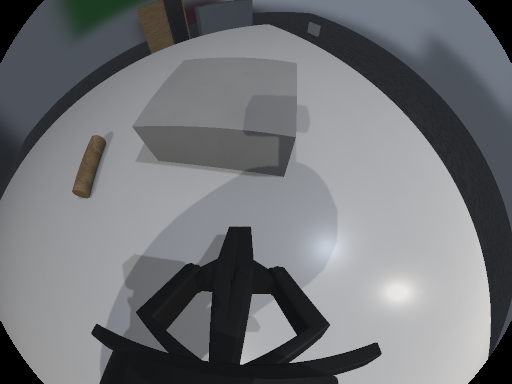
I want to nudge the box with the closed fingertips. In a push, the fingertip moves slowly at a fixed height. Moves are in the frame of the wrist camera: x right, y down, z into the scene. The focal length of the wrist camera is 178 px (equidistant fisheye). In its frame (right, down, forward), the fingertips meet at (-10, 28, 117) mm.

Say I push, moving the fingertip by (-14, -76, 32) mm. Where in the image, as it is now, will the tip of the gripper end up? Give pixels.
(228, 136)

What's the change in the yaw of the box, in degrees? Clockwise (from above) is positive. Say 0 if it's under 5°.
0
